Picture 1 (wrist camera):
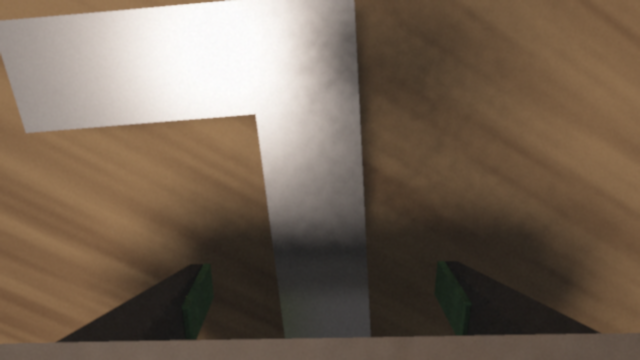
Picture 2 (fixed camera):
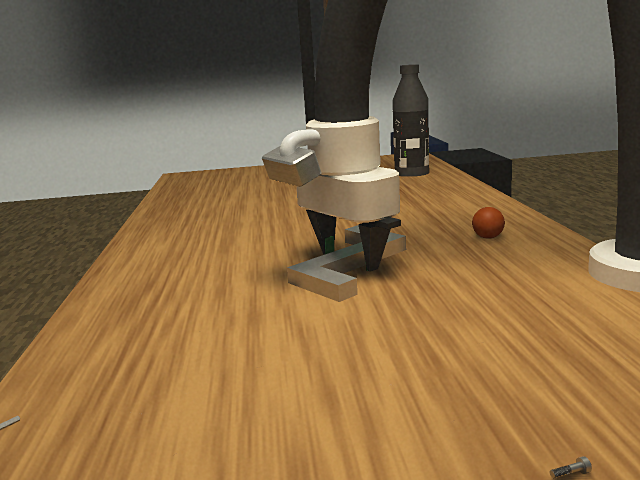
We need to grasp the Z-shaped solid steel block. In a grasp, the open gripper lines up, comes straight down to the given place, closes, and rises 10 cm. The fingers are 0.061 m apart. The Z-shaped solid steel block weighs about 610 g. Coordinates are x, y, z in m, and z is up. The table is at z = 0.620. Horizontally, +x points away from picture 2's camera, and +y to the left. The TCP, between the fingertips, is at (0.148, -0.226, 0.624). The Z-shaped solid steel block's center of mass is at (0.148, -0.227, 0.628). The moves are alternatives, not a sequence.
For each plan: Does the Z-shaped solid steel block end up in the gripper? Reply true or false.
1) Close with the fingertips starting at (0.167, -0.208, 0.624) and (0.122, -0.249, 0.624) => true
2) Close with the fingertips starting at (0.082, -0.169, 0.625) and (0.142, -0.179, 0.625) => false
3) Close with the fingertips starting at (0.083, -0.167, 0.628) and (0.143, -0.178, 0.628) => false
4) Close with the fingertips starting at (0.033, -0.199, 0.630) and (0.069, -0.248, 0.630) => false
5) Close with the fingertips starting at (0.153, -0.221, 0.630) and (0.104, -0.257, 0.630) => false
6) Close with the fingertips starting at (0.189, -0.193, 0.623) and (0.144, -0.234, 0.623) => false
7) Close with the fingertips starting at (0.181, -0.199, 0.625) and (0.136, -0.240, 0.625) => true
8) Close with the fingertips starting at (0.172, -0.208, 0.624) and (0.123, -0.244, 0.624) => true
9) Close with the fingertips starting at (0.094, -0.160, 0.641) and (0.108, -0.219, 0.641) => false
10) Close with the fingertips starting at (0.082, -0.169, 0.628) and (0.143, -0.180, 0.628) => false
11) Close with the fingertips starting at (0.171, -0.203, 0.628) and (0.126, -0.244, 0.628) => true
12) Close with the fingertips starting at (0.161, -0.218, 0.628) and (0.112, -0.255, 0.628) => true
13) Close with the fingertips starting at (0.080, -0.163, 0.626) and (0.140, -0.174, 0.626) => false
